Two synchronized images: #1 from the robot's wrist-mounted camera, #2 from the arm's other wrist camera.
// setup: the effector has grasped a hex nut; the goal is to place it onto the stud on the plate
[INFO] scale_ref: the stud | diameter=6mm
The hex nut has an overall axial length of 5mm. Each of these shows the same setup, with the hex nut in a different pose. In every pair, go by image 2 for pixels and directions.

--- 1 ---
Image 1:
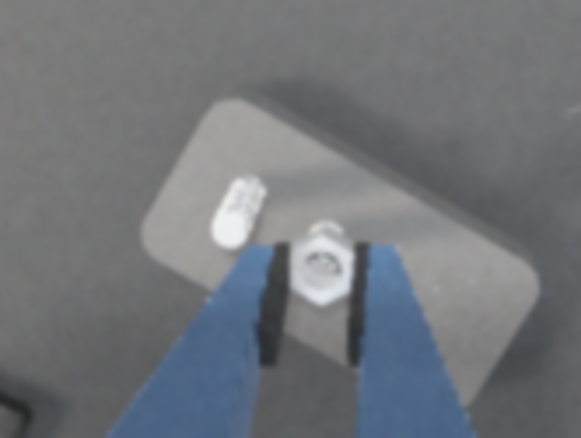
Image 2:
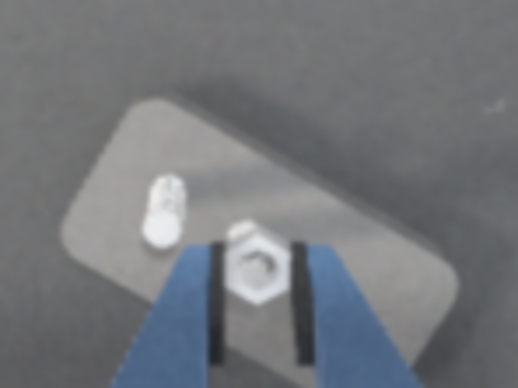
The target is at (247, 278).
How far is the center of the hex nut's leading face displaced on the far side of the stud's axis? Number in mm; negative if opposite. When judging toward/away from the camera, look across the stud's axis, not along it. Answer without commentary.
-3.3
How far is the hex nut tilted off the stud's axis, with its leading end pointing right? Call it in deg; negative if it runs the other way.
1.7
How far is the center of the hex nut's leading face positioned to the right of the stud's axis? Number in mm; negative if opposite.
1.7
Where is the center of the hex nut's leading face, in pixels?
(257, 258)
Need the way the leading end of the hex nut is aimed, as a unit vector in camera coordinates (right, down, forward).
[0.03, -0.16, 0.99]

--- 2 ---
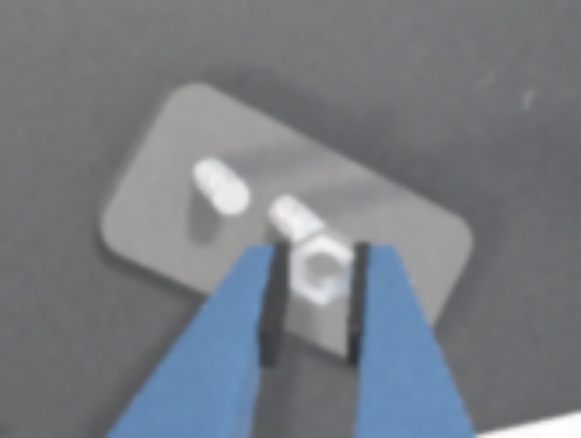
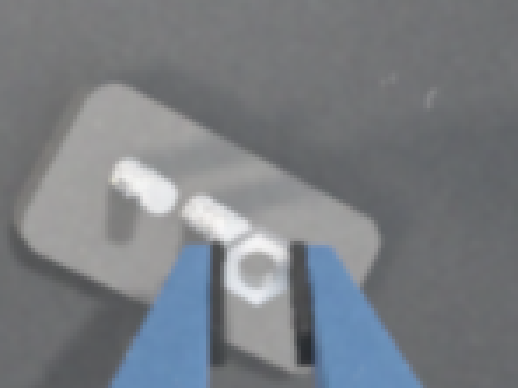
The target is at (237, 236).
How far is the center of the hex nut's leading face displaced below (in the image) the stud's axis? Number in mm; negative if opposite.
0.7
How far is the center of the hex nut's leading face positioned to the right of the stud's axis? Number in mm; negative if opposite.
-1.3
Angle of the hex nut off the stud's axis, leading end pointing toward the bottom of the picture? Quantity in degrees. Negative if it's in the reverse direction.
-5.5
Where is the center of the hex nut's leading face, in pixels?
(257, 258)
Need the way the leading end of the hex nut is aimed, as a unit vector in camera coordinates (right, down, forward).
[0.00, -0.16, 0.99]

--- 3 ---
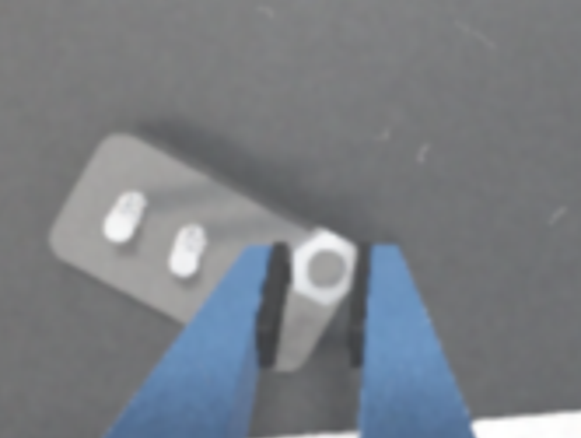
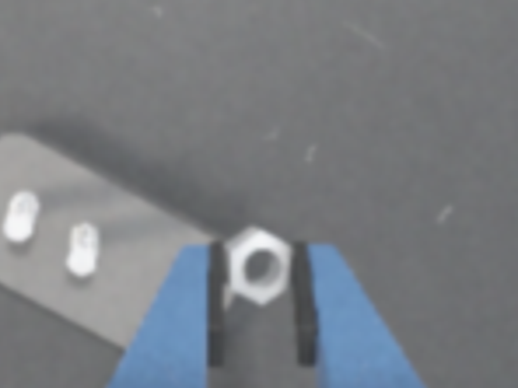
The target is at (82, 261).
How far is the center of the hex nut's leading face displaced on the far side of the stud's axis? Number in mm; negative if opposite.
-16.7
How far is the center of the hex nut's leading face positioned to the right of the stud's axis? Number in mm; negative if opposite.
30.4
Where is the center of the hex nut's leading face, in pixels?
(252, 261)
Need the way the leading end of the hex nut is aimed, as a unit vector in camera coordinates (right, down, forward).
[-0.27, 0.00, 0.96]
